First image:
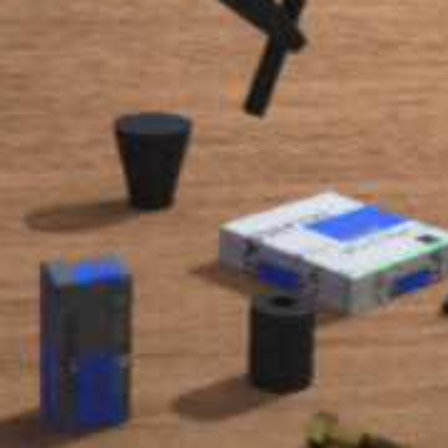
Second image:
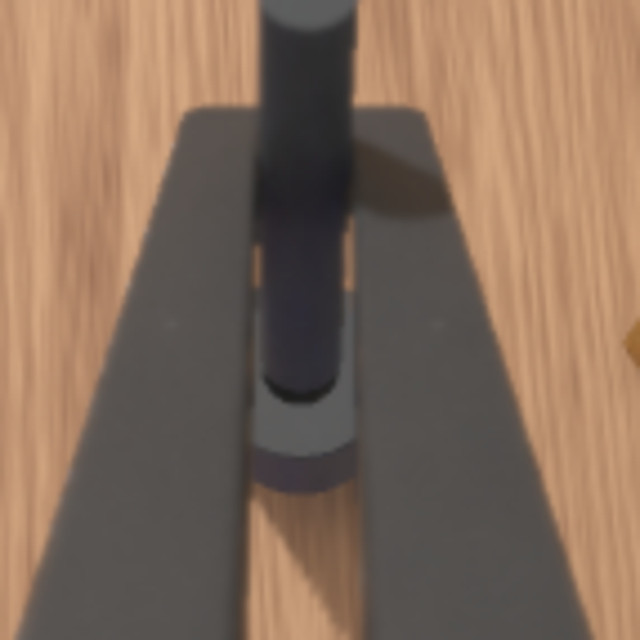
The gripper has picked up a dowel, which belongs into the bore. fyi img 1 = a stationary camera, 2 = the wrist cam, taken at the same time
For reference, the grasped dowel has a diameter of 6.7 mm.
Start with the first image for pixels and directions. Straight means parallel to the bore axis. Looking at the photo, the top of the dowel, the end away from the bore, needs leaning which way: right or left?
left
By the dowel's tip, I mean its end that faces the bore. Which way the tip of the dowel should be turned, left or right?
It should be turned to the right.
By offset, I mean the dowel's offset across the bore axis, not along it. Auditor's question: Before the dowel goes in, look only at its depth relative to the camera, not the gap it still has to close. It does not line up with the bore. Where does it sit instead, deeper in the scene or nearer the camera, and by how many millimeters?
Nearer the camera, 1.7 mm
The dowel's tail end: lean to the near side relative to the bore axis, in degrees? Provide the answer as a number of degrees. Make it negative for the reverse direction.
-2
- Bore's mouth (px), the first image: (283, 302)
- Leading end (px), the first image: (252, 113)
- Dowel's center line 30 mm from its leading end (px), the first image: (288, 16)
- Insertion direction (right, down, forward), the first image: [-0.04, 0.98, 0.20]
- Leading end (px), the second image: (300, 354)
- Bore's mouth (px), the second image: (300, 366)
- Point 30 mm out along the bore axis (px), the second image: (300, 301)
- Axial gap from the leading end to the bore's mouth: 0.0581 m
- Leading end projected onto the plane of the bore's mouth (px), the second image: (301, 469)
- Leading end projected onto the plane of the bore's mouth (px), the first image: (246, 303)
